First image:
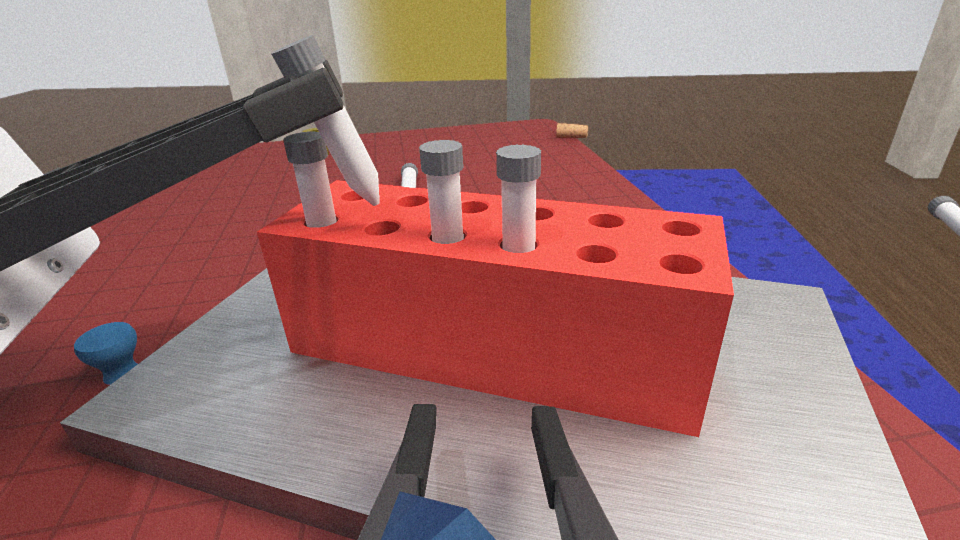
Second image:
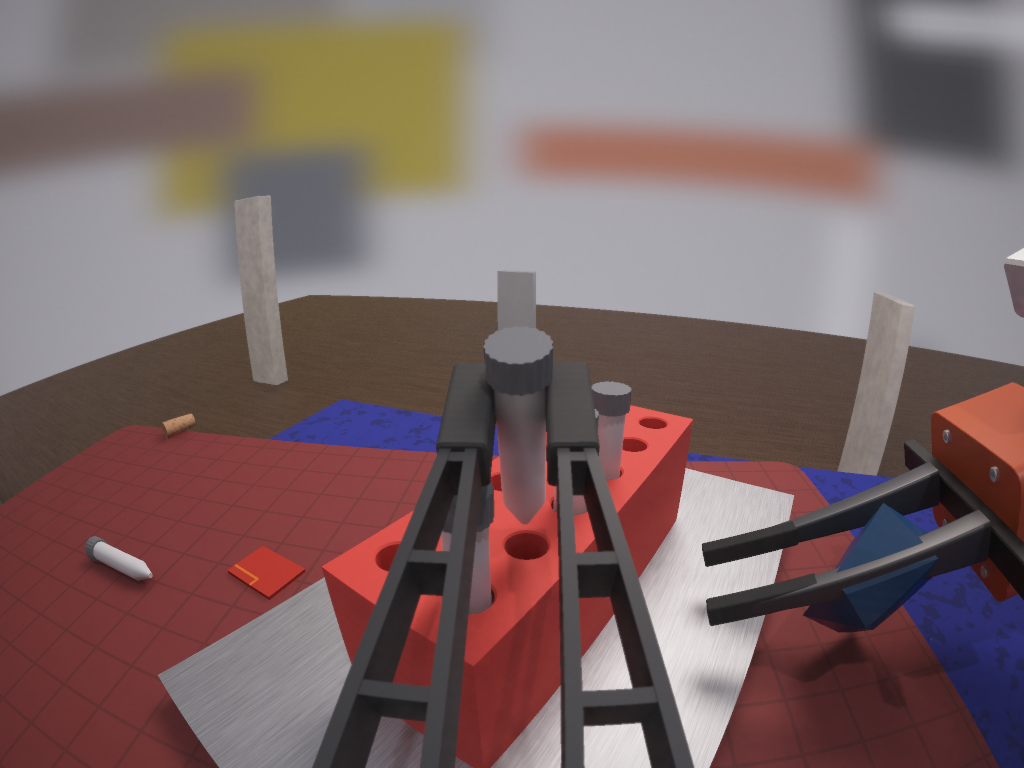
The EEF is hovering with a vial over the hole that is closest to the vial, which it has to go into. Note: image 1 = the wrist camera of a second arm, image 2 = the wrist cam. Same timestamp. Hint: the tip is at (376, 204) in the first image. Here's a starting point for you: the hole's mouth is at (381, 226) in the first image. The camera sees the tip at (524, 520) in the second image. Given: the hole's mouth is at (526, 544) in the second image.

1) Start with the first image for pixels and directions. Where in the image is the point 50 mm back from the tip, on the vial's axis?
(297, 54)
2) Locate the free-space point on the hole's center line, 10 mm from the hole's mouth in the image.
(377, 199)
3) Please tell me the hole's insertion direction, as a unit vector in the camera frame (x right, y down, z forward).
[0.03, 0.86, 0.50]
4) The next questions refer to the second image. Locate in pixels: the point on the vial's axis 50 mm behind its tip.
(518, 357)
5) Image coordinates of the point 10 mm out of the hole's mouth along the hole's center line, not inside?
(526, 513)
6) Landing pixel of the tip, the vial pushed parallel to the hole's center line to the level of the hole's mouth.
(524, 546)
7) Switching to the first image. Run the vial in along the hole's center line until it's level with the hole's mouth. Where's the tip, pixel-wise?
(379, 226)
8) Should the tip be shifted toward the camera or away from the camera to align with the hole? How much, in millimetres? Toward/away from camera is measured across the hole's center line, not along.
toward, 0.5 mm
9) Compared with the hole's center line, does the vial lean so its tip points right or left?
right
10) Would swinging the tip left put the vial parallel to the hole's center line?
yes
